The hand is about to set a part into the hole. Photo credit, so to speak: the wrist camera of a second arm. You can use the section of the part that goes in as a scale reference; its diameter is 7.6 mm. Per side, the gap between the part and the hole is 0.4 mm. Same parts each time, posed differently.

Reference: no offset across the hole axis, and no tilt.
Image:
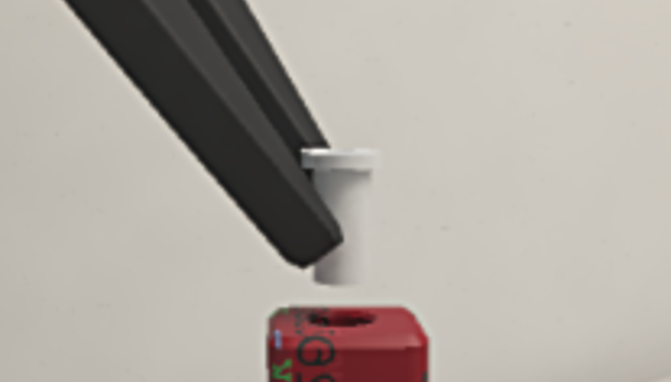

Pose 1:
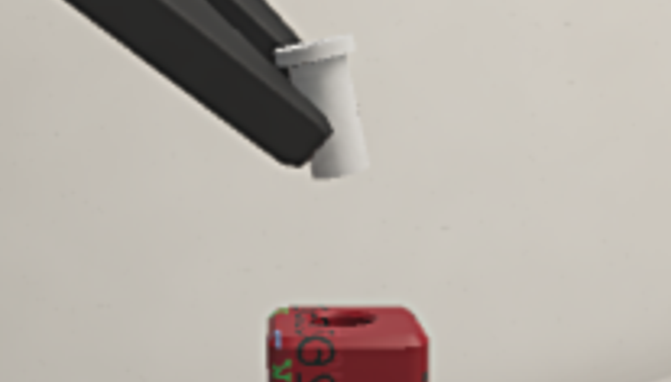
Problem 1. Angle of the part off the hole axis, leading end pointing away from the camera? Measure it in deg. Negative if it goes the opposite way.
5.3

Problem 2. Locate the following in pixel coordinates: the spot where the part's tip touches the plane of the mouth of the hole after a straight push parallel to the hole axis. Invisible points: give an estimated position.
(340, 318)

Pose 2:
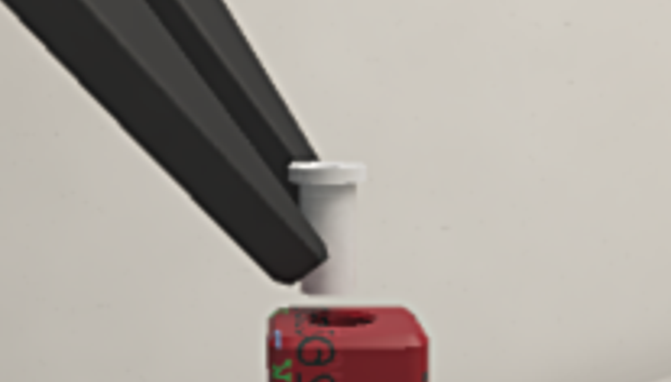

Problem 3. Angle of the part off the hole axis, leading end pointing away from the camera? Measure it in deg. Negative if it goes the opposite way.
0.0

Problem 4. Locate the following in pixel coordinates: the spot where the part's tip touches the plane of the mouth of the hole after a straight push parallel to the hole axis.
(327, 312)

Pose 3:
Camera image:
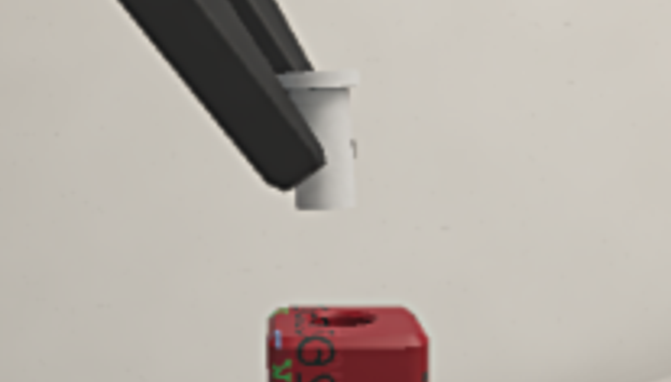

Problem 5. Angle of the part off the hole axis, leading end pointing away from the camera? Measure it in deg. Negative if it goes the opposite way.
-1.2

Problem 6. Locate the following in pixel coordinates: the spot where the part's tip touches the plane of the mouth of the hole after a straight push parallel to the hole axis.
(325, 324)

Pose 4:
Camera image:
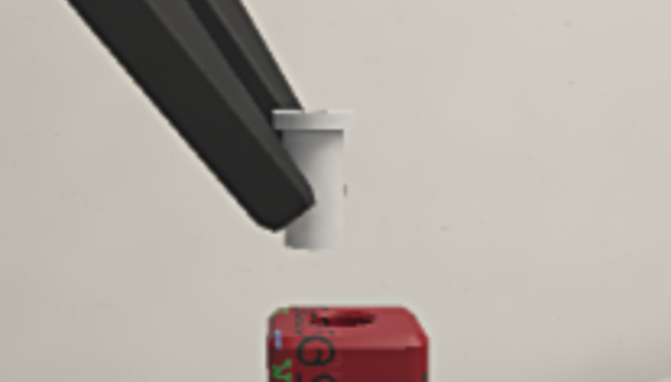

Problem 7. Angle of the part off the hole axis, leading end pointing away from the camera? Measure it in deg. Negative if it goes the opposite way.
0.0

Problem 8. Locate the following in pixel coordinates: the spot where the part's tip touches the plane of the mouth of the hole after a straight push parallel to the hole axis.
(313, 322)

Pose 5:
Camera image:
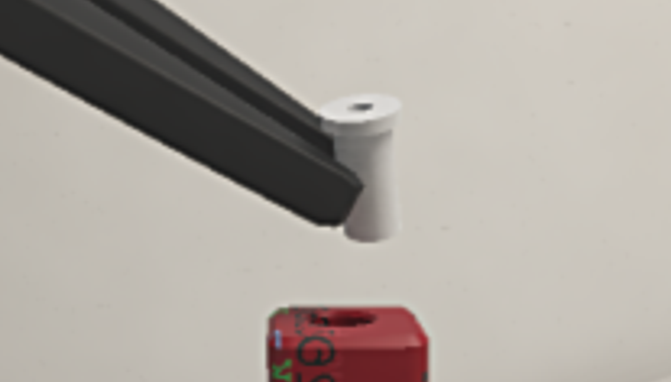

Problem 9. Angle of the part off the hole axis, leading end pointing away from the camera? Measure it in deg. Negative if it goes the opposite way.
17.3

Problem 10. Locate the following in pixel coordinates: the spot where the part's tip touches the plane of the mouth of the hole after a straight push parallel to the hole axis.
(372, 316)
